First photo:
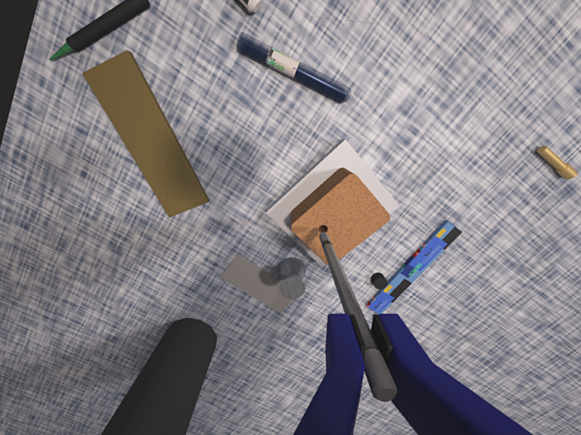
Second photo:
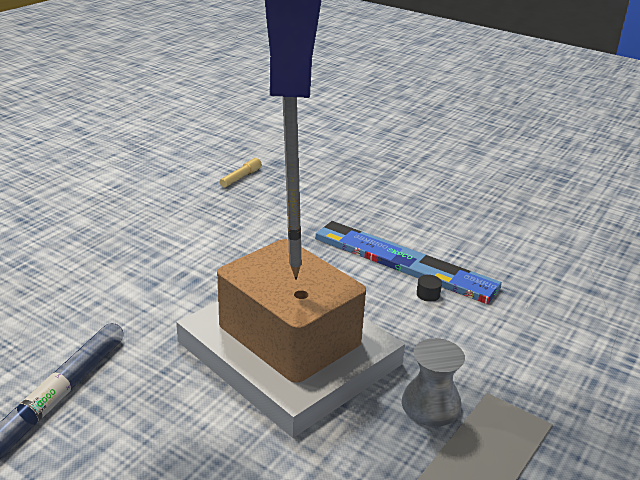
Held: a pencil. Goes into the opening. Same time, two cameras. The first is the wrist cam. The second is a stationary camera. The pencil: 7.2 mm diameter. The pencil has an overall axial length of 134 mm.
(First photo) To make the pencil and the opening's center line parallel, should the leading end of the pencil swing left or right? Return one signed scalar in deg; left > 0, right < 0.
-1
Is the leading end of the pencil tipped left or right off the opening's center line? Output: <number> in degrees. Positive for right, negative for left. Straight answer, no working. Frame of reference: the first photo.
-1
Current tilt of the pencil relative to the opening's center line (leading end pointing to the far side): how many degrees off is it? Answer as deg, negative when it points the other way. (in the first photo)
+3
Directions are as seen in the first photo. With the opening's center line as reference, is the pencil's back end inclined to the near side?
yes
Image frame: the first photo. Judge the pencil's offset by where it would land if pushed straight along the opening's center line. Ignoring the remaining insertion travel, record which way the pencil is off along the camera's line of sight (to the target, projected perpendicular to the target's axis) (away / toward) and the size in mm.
Toward, 4.1 mm
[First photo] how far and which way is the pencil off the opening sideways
1.9 mm left
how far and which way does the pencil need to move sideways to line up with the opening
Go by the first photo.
1.9 mm right
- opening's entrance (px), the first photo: [323, 229]
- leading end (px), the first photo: [321, 231]
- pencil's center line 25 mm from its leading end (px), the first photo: [326, 243]
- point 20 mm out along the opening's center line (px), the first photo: [326, 238]
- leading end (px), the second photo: [296, 279]
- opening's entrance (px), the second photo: [301, 294]
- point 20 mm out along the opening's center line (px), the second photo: [302, 265]
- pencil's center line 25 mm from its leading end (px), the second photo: [294, 240]
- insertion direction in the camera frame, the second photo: [-0.04, 0.84, 0.53]
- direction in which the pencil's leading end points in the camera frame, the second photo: [0.01, 0.85, 0.53]
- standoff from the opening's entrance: 12.5 mm
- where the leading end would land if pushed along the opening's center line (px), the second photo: [295, 297]
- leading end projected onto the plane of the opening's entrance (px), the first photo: [319, 226]
